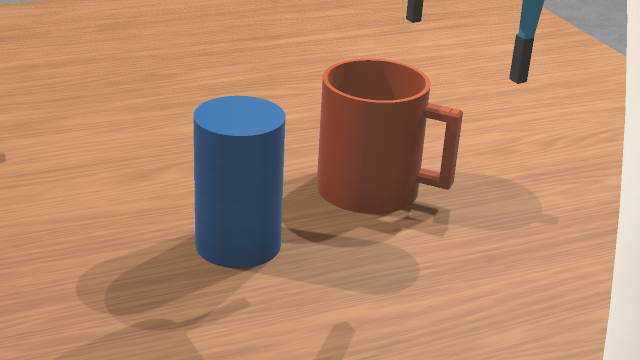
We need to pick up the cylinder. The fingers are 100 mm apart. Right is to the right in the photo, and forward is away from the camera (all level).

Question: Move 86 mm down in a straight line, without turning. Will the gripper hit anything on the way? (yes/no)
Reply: no
